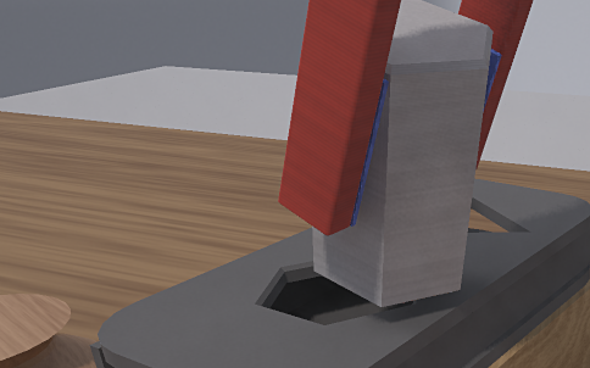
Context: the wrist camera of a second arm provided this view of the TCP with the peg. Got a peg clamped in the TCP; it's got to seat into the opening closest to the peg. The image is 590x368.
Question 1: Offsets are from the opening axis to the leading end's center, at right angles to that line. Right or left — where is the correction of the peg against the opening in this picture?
Left
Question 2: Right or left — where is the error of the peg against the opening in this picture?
Right
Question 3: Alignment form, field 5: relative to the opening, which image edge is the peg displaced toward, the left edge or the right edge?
Right edge
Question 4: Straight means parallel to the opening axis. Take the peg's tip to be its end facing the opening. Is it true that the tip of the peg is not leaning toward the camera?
Yes
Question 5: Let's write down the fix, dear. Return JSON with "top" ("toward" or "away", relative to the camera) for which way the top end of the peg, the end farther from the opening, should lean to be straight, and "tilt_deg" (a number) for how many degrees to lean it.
{"top": "away", "tilt_deg": 15}
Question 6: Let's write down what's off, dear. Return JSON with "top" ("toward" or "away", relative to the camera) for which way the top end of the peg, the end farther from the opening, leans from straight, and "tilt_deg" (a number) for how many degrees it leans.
{"top": "toward", "tilt_deg": 15}
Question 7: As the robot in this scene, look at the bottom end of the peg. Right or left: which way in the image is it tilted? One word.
left
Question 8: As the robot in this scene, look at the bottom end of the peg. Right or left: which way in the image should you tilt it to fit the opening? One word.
right
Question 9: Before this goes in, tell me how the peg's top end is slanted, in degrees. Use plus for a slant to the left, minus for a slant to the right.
-6°
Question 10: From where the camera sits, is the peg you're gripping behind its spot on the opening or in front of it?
In front
